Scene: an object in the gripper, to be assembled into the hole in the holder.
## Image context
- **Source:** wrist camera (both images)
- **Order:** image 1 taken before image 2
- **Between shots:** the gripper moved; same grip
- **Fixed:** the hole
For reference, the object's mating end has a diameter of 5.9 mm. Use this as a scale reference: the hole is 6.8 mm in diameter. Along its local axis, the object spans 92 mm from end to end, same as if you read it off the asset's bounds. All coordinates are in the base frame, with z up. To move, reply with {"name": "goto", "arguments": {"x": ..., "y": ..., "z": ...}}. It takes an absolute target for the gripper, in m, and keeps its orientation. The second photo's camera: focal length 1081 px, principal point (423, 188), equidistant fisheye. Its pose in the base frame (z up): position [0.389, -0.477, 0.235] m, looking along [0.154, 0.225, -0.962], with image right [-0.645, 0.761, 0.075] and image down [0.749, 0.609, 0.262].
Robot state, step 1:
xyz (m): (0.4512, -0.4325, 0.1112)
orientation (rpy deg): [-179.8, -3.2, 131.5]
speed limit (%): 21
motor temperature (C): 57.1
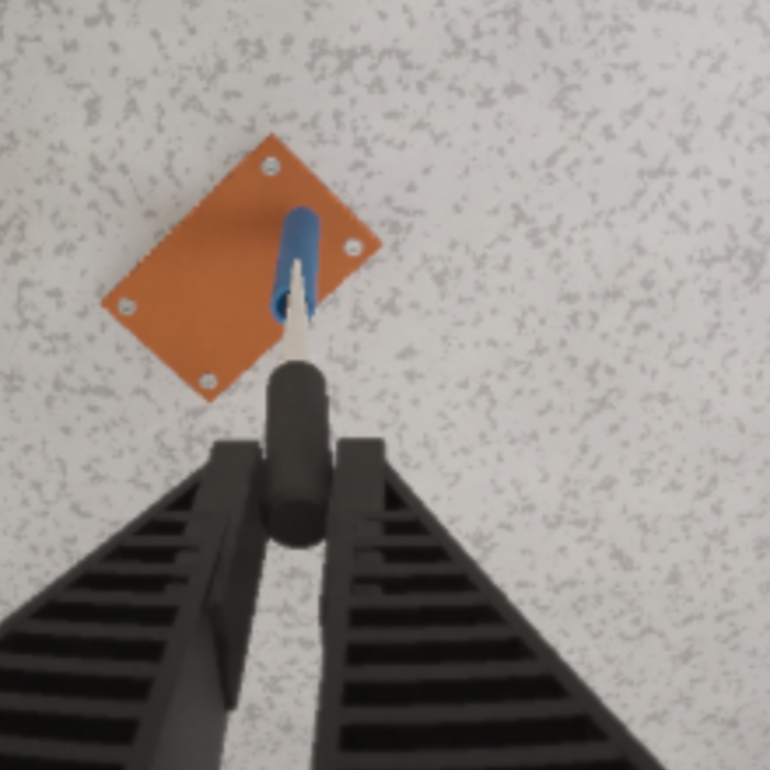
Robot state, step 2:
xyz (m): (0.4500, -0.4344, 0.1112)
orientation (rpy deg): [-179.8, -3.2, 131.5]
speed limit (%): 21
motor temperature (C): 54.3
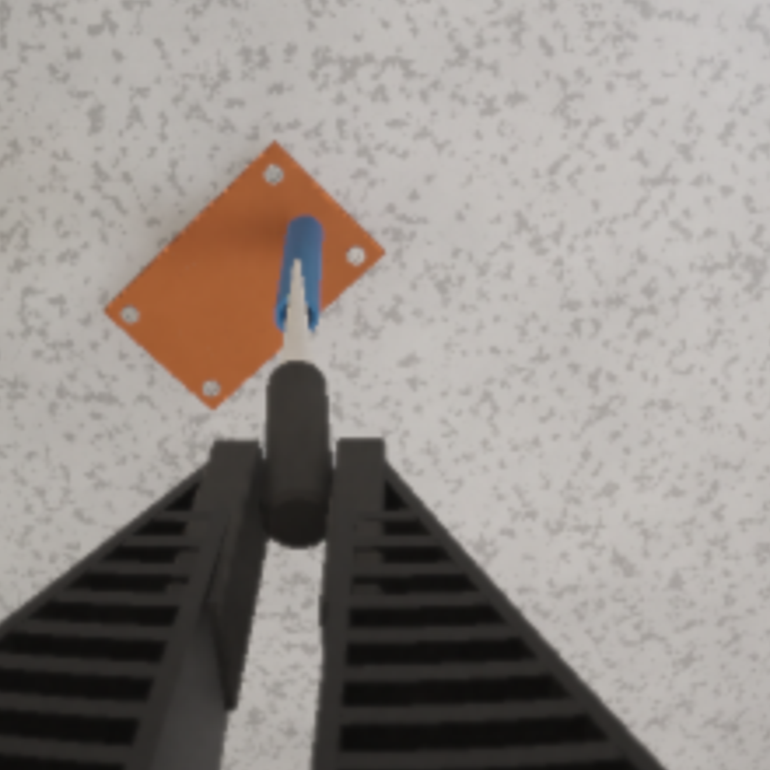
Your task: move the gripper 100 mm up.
{"name": "goto", "arguments": {"x": 0.4500, "y": -0.4344, "z": 0.2112}}

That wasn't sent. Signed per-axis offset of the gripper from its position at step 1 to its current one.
(-0.0012, -0.0019, 0.0000)
